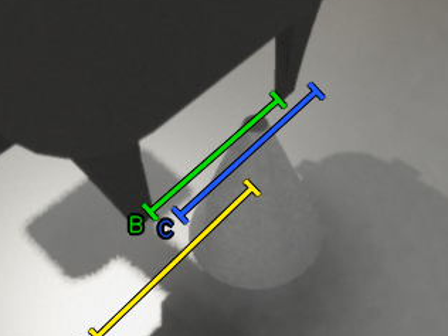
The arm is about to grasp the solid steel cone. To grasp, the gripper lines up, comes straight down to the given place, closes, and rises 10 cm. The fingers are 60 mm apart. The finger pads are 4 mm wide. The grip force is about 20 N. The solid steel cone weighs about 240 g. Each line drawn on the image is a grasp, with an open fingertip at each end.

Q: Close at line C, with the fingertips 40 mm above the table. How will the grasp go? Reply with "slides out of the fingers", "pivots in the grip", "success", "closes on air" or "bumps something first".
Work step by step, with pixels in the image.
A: Open fingertips: (179, 215) and (316, 91)
Way in: clear.
The fingers overlap it by 10 mm from their tips.
Width at the pads: 13 mm
Once gripped, the pads press on it about 20° from head-on.
Weight: about 240 g
Center of mass: (255, 203), 1 mm horizontally from the middle of where it's gripped
The pads can hold that.
Answer: success
